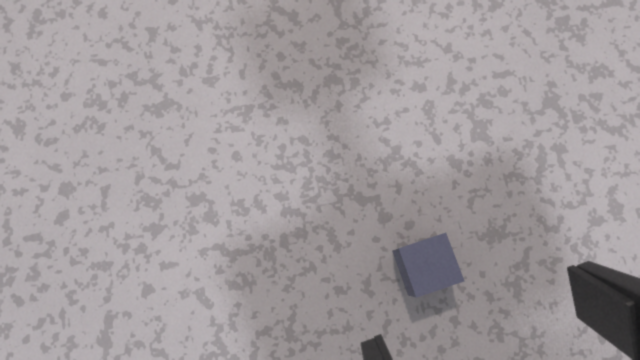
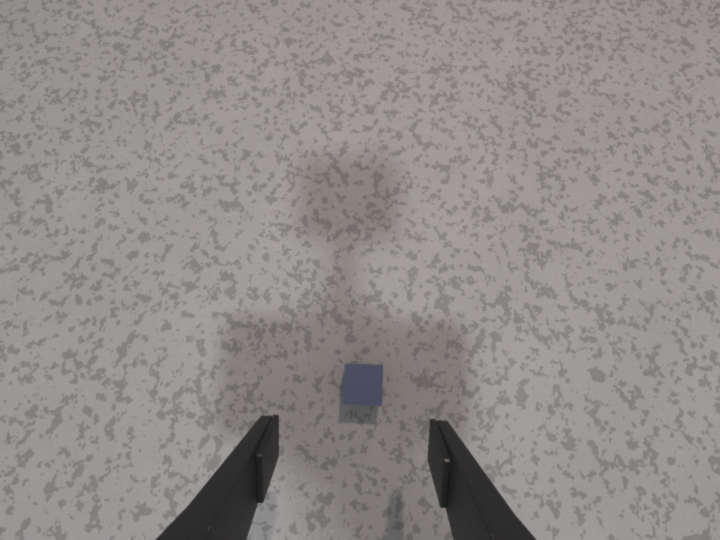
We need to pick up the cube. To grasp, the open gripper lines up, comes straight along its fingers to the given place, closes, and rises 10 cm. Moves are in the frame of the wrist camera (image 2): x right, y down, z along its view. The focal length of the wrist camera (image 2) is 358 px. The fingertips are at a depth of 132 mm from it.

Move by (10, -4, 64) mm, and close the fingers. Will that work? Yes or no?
Yes
